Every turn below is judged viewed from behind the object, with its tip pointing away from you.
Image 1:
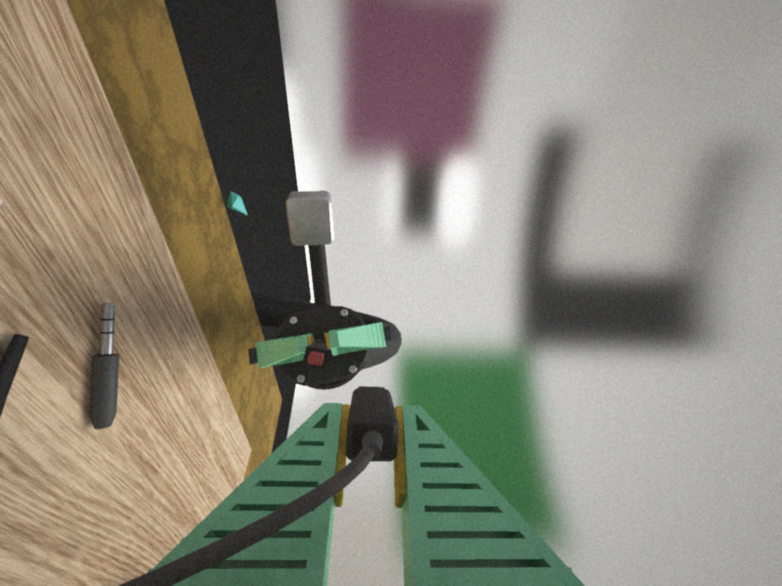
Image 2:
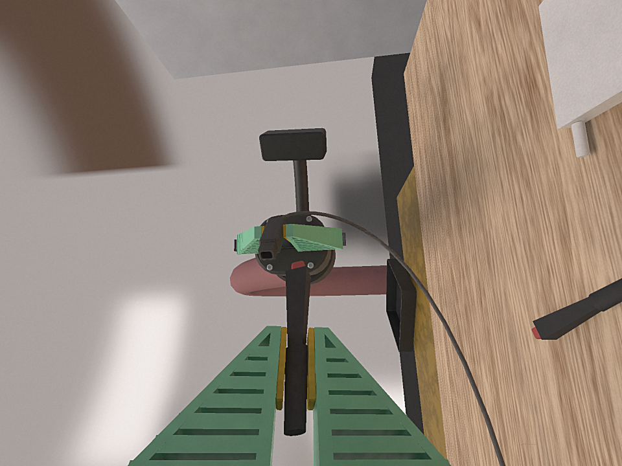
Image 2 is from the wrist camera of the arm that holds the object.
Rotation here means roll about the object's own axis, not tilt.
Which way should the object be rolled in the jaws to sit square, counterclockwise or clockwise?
Clockwise
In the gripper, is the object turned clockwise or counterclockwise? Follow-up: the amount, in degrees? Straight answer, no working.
Counterclockwise, 20°
